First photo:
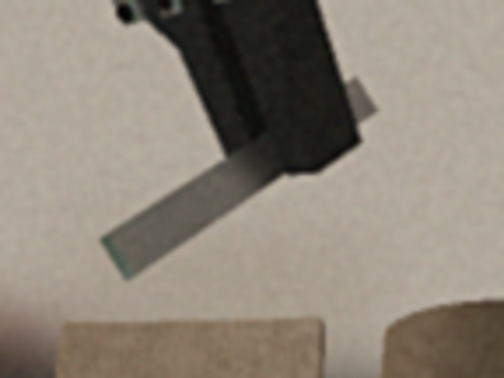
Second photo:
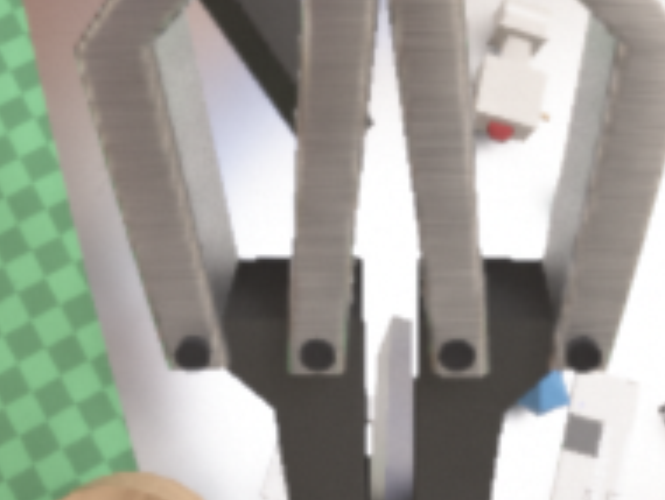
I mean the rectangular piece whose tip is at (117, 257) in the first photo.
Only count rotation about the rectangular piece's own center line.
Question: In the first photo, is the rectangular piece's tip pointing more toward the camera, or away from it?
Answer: toward
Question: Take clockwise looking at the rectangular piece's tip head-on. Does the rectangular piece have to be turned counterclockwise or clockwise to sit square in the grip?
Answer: clockwise
